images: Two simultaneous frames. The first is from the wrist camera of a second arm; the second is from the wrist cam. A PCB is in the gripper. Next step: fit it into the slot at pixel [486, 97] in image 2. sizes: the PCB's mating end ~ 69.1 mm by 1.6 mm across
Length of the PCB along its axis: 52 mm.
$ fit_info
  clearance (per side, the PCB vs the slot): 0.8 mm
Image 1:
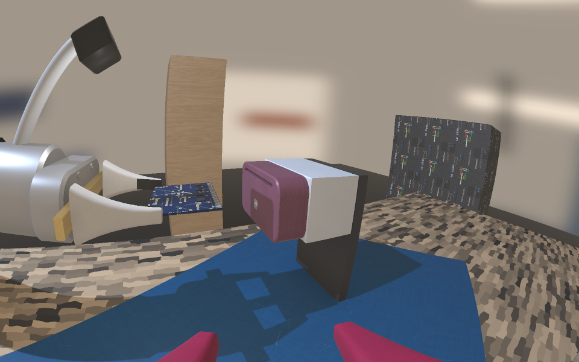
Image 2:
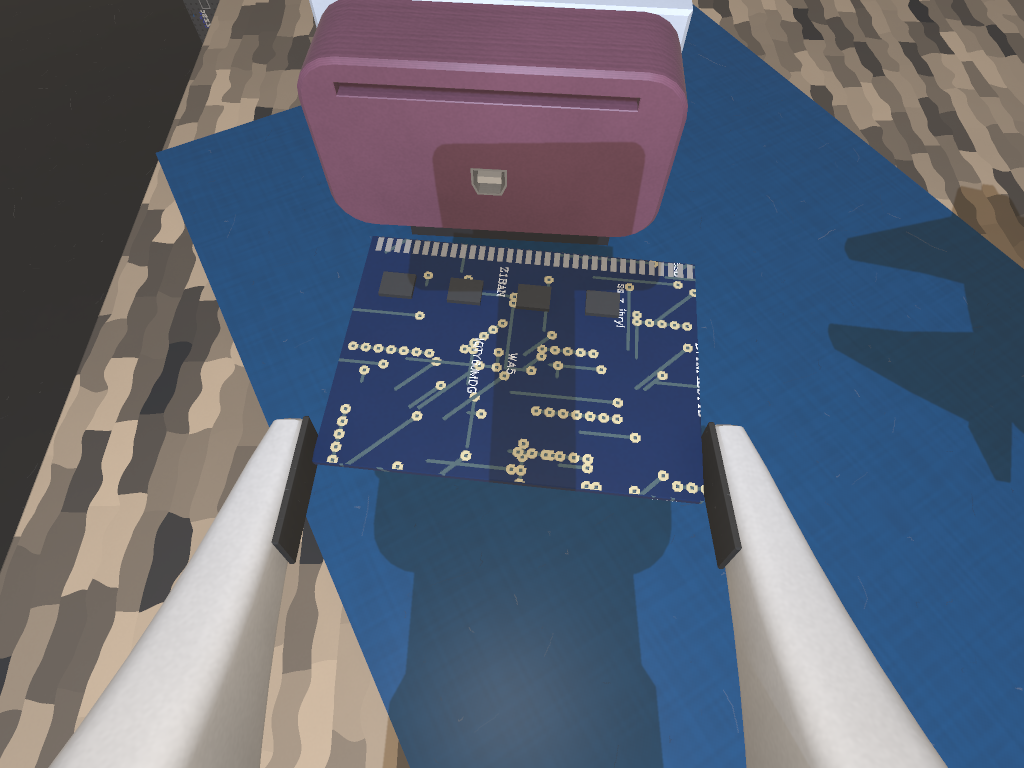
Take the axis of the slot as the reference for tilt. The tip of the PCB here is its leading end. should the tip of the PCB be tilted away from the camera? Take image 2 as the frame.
yes

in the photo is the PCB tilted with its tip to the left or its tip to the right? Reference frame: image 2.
right

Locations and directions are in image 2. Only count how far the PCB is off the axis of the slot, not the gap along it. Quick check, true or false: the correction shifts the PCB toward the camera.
True

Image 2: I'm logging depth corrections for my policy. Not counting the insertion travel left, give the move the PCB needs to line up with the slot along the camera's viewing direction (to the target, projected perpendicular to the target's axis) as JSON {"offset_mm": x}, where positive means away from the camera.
{"offset_mm": -8}

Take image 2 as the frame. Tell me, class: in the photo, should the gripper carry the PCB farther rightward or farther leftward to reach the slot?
It should carry it farther leftward.

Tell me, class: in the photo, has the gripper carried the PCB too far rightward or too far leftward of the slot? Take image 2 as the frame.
It has carried it too far rightward.
